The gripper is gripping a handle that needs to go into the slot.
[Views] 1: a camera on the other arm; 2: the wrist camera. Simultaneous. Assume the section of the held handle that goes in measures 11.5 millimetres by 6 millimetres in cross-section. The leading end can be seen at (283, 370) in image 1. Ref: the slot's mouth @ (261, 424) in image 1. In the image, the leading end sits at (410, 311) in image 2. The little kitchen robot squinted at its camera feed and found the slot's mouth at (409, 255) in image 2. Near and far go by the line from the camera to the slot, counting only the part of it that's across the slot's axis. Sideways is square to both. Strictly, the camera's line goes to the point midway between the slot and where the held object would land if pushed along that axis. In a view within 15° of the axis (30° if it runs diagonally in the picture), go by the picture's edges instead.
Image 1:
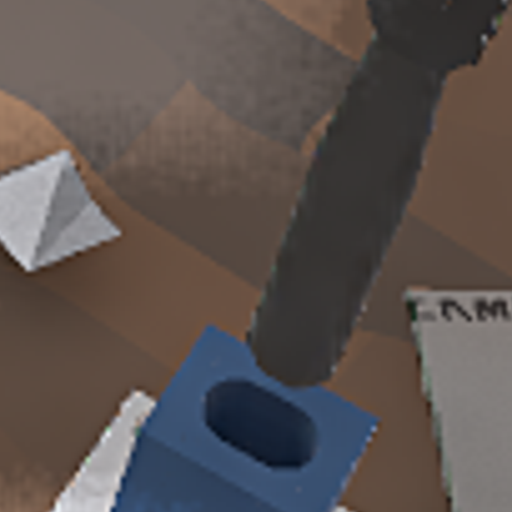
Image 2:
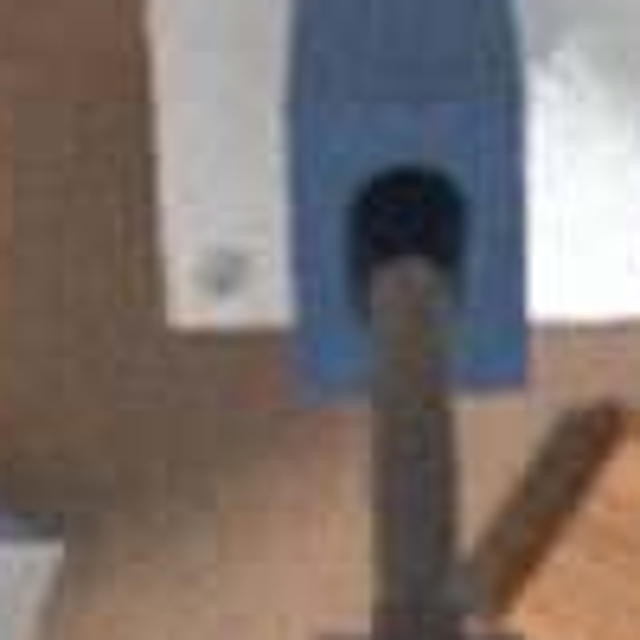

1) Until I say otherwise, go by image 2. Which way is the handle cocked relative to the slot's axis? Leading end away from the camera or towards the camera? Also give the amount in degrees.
0°
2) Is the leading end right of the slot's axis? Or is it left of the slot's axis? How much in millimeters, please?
0.0 mm
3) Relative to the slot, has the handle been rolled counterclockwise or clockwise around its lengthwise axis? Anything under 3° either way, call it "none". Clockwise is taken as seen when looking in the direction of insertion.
none
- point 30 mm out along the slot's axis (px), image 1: (319, 281)
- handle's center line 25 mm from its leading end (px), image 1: (334, 244)
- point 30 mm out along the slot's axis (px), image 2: (413, 405)
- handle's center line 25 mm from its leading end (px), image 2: (414, 445)
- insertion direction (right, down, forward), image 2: [0.01, -0.41, 0.91]
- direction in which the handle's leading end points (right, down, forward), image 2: [0.01, -0.41, 0.91]
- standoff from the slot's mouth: 11.9 mm
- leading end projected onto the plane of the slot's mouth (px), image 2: (409, 255)
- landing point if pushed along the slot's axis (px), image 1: (261, 424)
